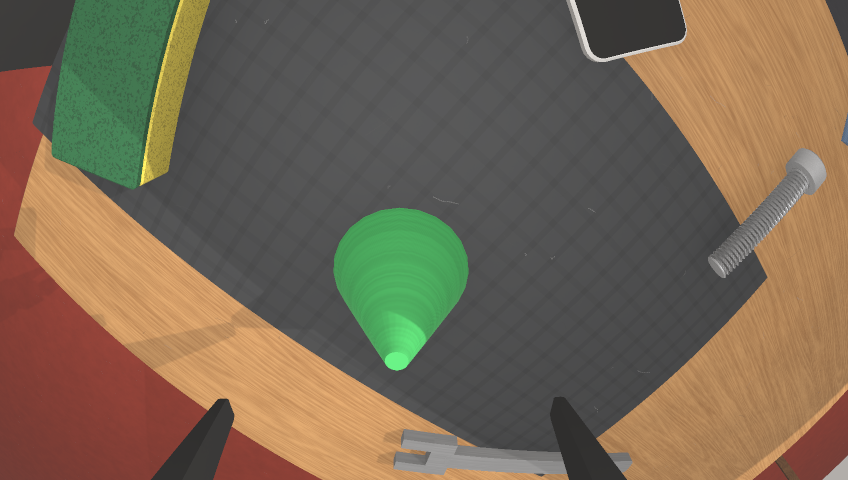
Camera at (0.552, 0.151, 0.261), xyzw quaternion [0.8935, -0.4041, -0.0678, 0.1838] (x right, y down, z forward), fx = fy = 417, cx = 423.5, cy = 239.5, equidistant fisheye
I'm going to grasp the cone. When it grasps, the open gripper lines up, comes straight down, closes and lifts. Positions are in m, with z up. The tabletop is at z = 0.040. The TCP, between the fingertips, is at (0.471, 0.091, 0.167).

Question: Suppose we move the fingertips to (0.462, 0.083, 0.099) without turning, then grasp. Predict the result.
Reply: It's held firmly, and lifts cleanly.
